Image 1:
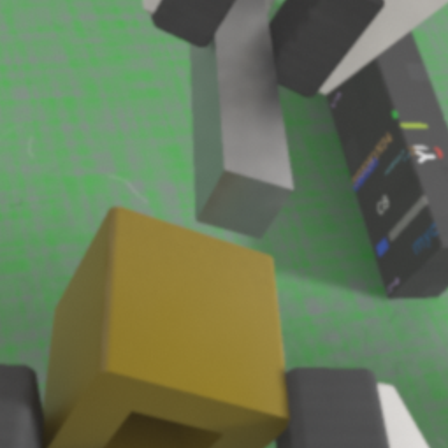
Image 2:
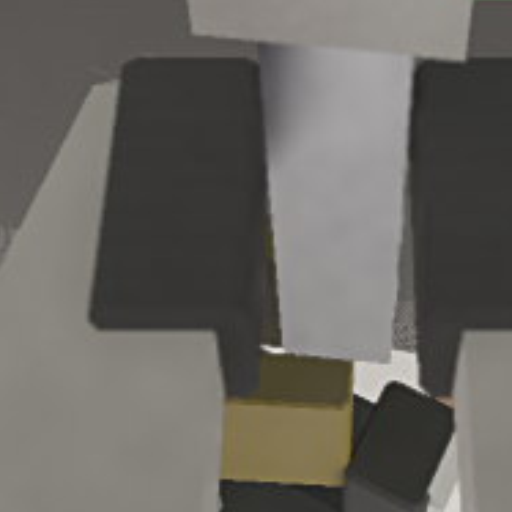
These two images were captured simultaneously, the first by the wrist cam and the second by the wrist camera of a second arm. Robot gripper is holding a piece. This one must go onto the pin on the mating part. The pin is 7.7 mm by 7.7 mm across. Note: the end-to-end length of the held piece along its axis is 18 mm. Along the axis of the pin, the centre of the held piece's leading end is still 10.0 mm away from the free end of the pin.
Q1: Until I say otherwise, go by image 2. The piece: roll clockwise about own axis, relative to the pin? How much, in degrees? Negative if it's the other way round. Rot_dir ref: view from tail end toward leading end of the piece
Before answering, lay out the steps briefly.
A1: Across its leading end, its midline runs from (154, 297) to (355, 308)
Matched to the pin, that would run from (155, 291) to (355, 314)
So it's rolled about 4° clockwise
=> 4
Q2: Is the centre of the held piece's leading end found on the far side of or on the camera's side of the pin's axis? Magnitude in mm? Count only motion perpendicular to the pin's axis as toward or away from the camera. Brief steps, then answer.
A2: Image 2: leading end at (254, 303), pin at (343, 308)
Image 1: leading end at (159, 284), pin at (243, 206)
Let g be the gap along the axis, d the offset away from image 2's camera, and s the offset to the right in image 2
s ≈ -6.8 mm
In image 2 it looks -0.4 mm out along the axis: 0.42 g - 0.9 d - 0.07 s = -0.4
In image 1 it looks 6.8 mm out along the axis: 0.68 g + 0.56 d + 0.47 s = 6.8
Solving: g = 10.0 mm, d = 5.7 mm
=> far side, 5.7 mm
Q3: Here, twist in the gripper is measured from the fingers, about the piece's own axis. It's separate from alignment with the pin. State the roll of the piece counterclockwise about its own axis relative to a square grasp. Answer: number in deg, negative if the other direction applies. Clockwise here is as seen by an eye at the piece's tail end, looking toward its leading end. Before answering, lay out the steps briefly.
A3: Across its leading end, its midline runs from (154, 297) to (355, 308)
Square in the fingers, that would run from (168, 261) to (345, 347)
So it's rolled about 24° clockwise
=> -24
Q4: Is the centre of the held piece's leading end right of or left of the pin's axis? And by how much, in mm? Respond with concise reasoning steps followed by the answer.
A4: Leading end at (254, 303), pin at (343, 308)
Gap along the axis ≈ 10.0 mm
Pushed straight on, it lands at (248, 245)
Its miss has a component of 91.0 px left
Scale that way ≈ 13.39 px/mm
Offset = 91.0 / 13.39 = 6.8 mm
=> left, 6.8 mm
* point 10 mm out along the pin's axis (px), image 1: (249, 276)
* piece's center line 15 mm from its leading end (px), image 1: (158, 414)
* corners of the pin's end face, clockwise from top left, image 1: (224, 169), (293, 189), (261, 239), (195, 221)
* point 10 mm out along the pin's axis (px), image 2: (342, 362)
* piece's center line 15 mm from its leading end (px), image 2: (262, 375)
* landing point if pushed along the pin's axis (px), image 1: (160, 213)
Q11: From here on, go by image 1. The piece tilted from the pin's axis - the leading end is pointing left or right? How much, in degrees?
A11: 0°
